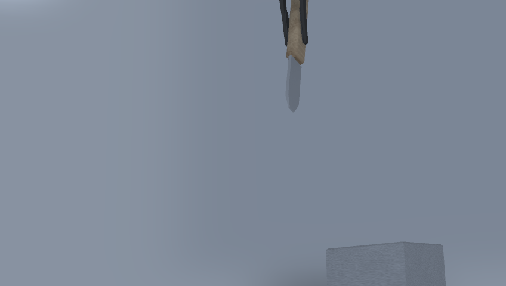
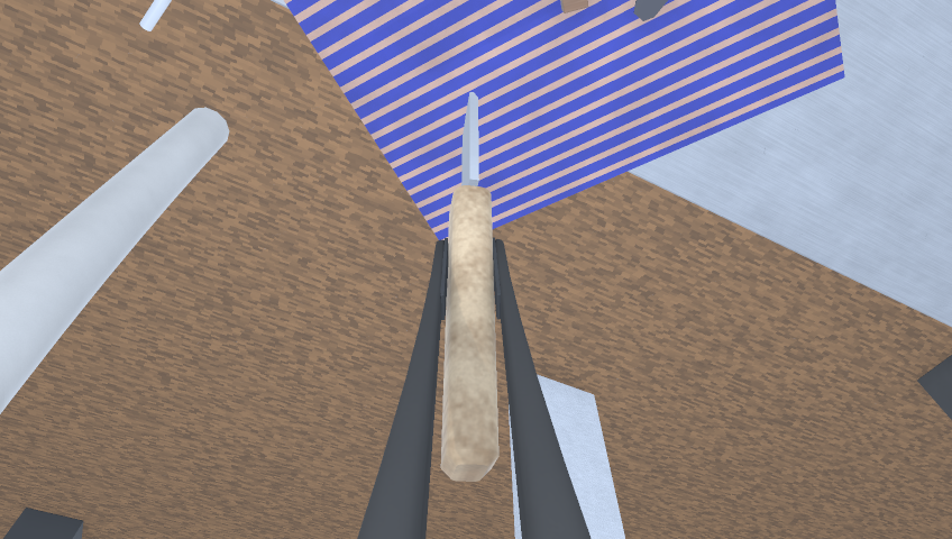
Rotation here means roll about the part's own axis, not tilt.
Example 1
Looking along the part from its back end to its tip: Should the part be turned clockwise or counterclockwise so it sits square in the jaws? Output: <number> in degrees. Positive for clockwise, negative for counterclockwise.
-9
